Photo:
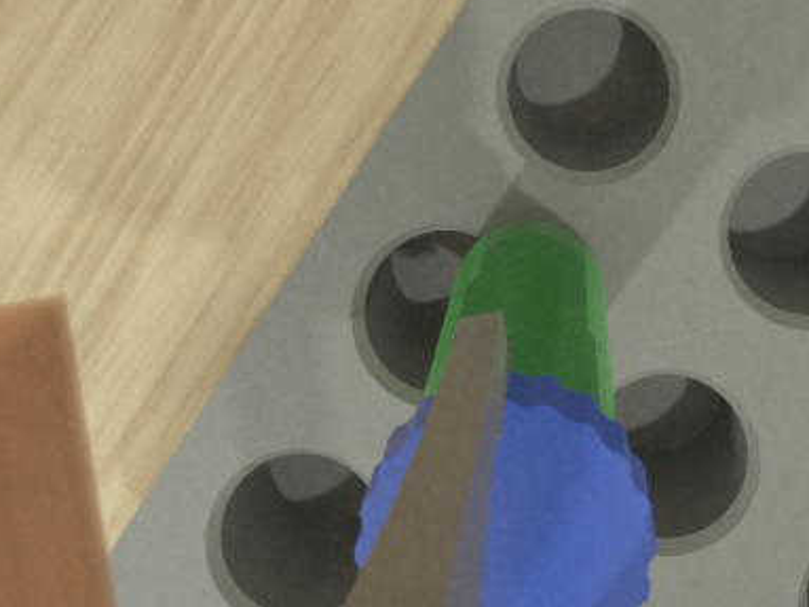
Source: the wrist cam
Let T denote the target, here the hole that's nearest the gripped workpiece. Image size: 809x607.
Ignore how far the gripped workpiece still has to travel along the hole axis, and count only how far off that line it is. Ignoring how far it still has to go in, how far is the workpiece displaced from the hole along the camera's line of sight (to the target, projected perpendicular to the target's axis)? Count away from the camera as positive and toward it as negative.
-8.1 mm

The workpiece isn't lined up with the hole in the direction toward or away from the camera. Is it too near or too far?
Too near

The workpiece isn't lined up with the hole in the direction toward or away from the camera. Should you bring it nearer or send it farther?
Farther

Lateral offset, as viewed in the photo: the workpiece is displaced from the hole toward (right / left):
Right
